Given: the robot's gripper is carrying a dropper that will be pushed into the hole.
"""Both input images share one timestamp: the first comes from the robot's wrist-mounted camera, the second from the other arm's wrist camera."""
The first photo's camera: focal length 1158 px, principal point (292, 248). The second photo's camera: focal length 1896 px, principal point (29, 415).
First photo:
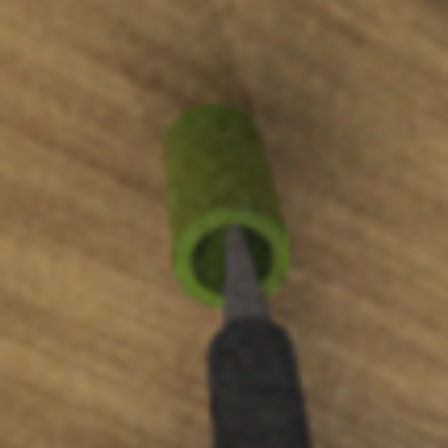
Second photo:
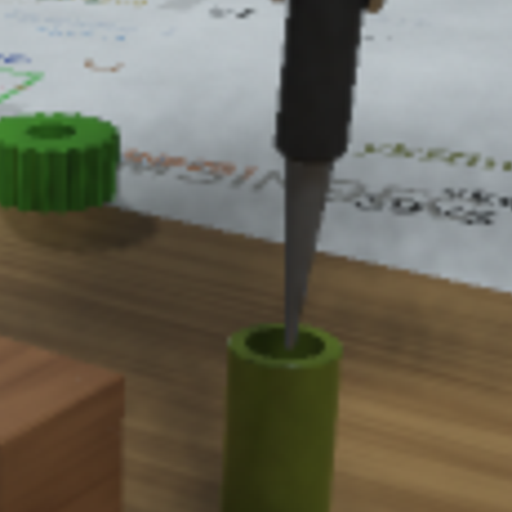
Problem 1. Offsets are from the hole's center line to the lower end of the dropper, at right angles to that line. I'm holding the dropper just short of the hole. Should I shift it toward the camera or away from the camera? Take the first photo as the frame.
I should shift it away from the camera.
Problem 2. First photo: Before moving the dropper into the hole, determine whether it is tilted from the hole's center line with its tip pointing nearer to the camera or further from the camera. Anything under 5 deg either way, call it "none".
none
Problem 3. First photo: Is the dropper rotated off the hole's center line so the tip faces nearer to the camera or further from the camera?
further
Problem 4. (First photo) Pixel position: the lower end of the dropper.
(234, 228)
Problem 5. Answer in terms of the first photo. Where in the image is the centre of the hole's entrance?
(232, 260)
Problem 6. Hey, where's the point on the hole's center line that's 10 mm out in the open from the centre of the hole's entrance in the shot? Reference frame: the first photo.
(238, 295)
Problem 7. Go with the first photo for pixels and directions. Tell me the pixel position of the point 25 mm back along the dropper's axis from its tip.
(245, 314)
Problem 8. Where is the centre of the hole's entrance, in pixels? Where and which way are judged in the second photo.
(285, 343)
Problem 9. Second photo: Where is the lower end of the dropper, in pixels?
(289, 345)
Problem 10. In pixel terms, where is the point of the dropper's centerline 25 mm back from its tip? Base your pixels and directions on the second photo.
(304, 205)
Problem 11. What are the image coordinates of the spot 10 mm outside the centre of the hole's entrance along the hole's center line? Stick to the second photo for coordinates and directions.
(288, 289)
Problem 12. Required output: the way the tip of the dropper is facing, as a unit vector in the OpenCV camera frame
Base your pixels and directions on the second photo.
[-0.03, 0.88, 0.47]
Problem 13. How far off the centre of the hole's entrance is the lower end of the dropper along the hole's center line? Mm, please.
3.0 mm
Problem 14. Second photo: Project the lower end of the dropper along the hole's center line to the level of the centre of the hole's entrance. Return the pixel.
(288, 362)
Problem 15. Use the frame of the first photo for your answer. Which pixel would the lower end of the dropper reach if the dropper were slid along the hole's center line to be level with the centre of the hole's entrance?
(232, 218)
